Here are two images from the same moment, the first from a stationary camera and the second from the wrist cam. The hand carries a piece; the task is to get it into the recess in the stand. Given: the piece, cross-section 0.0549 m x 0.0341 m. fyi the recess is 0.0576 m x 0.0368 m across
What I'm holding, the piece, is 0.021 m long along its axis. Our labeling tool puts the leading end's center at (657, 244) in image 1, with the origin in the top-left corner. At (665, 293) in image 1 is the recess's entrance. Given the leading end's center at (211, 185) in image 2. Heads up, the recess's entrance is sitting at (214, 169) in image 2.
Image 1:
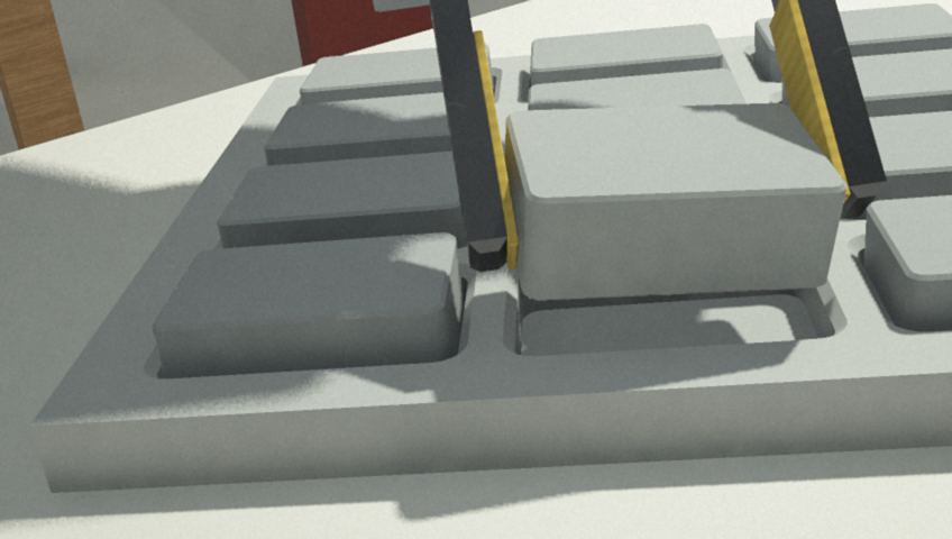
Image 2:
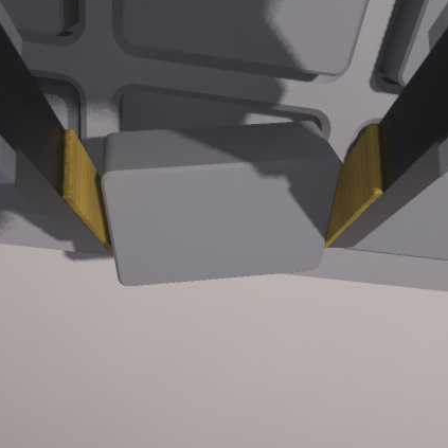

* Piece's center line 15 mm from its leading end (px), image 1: (665, 174)
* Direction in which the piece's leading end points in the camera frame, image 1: [-0.01, 0.84, 0.55]
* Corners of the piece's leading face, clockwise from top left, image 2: (105, 134), (315, 122), (297, 226), (122, 239)
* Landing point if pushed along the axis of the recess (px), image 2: (210, 170)
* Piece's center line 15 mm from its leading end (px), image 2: (219, 215)
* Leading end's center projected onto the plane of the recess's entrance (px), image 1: (659, 295)
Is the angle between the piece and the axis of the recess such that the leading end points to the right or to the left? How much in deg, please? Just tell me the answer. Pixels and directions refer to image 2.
Left, 5°
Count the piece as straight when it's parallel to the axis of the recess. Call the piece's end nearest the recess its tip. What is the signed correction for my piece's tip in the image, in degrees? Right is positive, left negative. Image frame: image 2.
5°
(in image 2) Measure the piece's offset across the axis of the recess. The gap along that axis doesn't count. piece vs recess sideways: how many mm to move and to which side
1.2 mm, right
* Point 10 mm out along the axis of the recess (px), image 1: (663, 246)
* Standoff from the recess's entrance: 10.8 mm
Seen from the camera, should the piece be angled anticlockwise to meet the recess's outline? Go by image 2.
No
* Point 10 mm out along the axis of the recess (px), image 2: (216, 182)
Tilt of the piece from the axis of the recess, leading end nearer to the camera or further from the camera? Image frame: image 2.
Nearer
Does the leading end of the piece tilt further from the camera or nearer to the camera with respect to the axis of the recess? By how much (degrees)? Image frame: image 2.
Nearer, 8°
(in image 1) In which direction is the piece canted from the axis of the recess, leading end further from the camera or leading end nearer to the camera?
Further
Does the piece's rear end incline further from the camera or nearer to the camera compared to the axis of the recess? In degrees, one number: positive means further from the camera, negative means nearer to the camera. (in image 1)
-7
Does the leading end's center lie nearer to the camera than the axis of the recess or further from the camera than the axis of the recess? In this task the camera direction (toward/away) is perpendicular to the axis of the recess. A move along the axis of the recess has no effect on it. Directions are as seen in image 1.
Nearer
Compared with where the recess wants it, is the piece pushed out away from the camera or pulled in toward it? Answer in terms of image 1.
Pulled in
